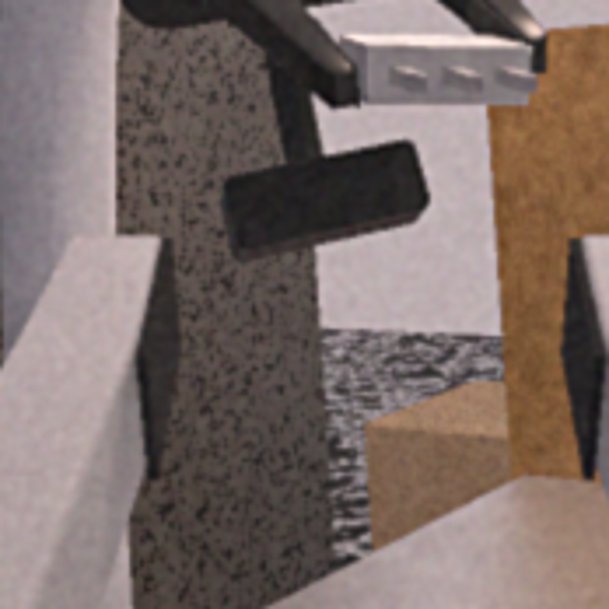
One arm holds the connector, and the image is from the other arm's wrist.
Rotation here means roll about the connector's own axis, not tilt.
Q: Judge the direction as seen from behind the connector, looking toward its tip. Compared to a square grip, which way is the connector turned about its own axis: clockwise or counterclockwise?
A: Counterclockwise

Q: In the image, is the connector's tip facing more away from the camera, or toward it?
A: Toward
